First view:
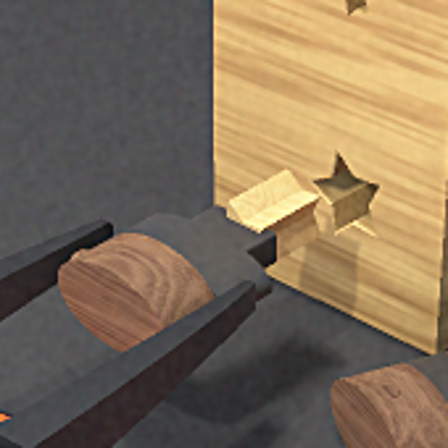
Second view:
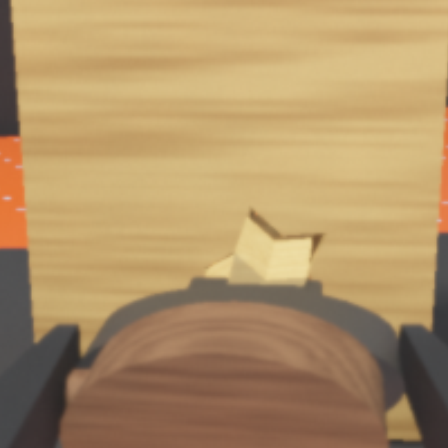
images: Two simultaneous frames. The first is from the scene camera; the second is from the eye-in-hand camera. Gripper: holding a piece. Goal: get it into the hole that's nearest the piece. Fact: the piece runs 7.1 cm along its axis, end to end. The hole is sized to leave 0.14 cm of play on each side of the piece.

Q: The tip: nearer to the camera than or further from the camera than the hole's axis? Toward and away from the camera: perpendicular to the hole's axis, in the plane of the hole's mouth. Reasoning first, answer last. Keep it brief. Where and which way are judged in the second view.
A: The second view: tip at (265, 268), hole at (270, 270)
The first view: tip at (298, 204), hole at (347, 198)
Let g be the gap along the axis, d the offset away from the second view's camera, and s the offset to the right in the second view
s ≈ -1.2 mm
In the second view it looks -0.3 mm out along the axis: 0.28 g + 0.96 d + 0.01 s = -0.3
In the first view it looks 12.9 mm out along the axis: 0.74 g + 0.53 d - 0.41 s = 12.9
Solving: g = 21.5 mm, d = -6.6 mm
Answer: Nearer

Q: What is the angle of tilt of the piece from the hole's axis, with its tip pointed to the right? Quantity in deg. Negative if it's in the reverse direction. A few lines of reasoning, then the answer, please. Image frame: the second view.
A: Tip at (265, 268)
50 mm back along its center line: (239, 374)
If it were straight, that would be at (244, 363)
The difference has a component of 3.5 px to the left
At about 6.86 px/mm, that's 3.5 / 6.86 = 0.5 mm
Its back end leans asin(0.5 / 50) = 1° that way, so its tip points to the right
Answer: 1

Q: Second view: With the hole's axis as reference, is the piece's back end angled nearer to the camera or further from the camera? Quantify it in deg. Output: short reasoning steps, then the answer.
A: If it were straight, the piece would be seen about 16° from end-on
It's seen about 19° from end-on
Its back end leans 19 - 16 = 3° further from the camera, so its tip points nearer to the camera
Answer: 3° further
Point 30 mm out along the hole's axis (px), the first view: (276, 236)
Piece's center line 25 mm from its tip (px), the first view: (235, 239)
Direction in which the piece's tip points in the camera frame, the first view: [0.71, -0.42, 0.57]
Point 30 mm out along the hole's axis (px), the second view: (262, 315)
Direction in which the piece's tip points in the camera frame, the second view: [0.10, -0.34, 0.94]
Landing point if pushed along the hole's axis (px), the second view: (271, 240)
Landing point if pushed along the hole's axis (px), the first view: (348, 177)

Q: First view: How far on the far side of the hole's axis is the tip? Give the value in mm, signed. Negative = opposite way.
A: -4.4

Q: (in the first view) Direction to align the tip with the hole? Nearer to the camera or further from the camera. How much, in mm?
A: 4.4 mm further

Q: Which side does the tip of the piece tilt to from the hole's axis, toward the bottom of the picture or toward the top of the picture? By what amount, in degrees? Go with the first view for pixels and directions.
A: 1° up
